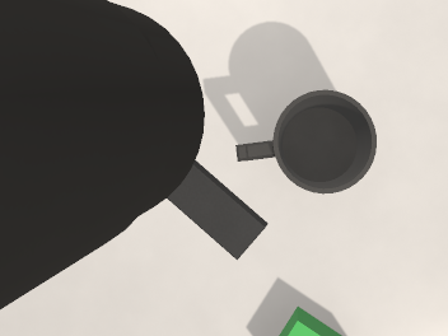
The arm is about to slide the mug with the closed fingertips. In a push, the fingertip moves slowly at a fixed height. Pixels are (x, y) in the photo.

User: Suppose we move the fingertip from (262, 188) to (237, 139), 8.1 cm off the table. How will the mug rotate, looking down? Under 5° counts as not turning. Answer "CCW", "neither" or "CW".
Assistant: CW

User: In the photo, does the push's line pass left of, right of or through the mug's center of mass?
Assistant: Left of it

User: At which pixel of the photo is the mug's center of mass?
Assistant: (313, 144)
